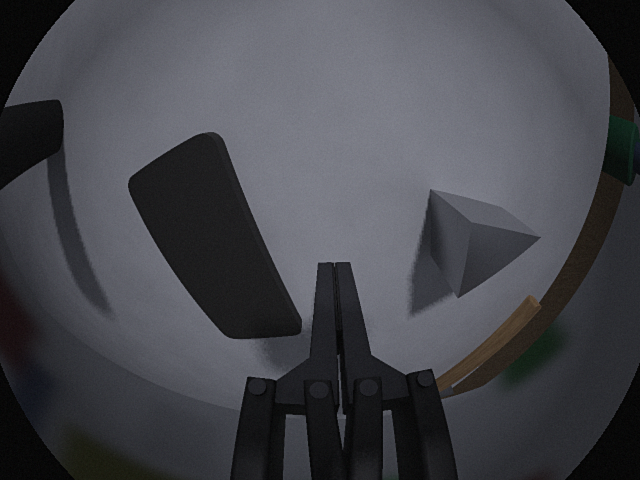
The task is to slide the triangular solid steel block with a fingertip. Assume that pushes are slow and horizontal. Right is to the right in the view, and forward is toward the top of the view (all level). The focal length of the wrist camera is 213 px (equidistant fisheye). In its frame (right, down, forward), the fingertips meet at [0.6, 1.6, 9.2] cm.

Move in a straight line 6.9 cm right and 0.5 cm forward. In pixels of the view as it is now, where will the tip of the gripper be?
[468, 264]

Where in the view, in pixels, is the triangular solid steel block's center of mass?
[475, 234]

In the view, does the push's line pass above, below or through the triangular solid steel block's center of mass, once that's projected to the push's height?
Below it

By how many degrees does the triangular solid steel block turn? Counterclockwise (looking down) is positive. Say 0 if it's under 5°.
24

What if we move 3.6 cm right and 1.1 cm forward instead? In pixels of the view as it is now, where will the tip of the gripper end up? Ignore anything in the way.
[415, 256]

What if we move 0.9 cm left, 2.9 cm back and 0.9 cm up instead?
[314, 331]
